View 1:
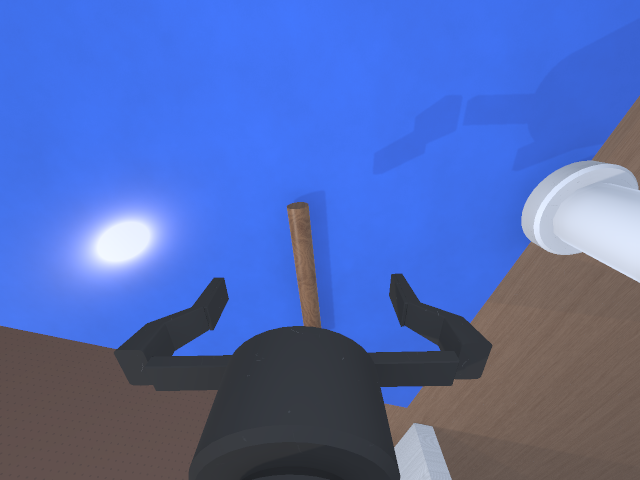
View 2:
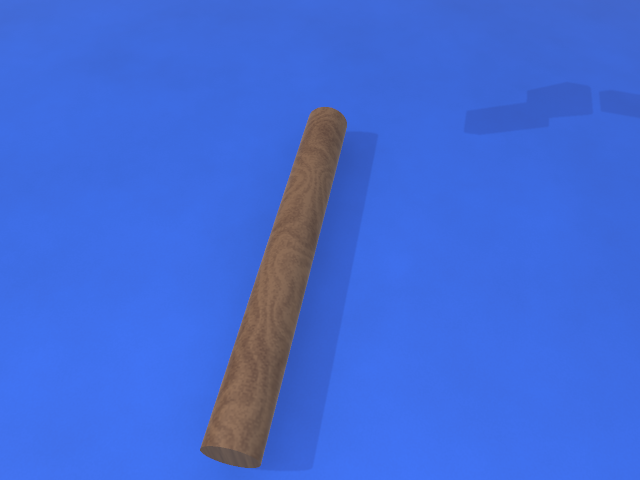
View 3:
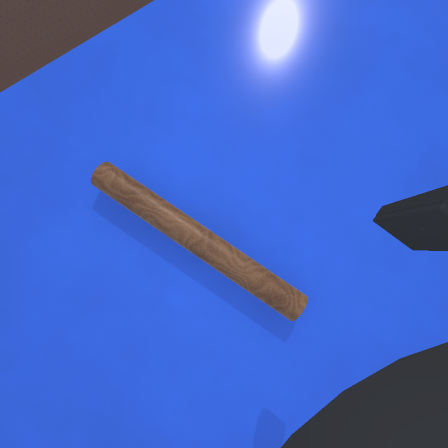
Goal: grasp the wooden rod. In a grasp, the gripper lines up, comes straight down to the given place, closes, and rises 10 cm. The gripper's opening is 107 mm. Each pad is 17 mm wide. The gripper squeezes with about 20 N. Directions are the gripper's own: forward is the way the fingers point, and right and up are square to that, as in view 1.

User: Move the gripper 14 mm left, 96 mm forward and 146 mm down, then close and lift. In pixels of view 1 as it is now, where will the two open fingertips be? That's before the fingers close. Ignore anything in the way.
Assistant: (261, 338) and (348, 336)

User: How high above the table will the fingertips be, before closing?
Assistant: 10 mm

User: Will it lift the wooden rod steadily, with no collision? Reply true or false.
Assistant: true
